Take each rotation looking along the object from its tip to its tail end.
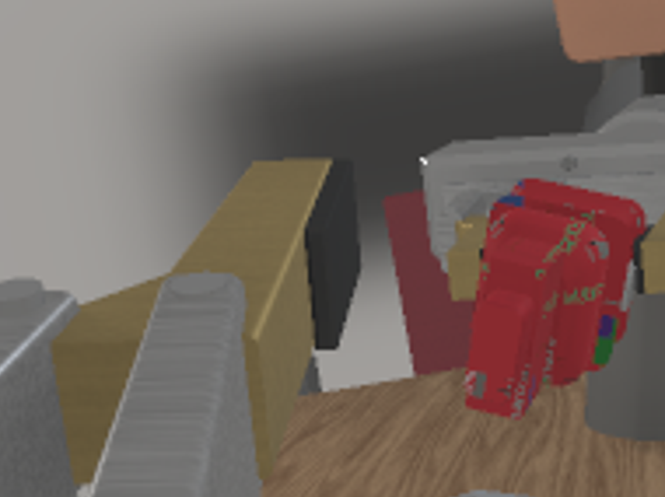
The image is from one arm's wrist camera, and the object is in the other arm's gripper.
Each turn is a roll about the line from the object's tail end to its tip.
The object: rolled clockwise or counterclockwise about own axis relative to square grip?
Clockwise
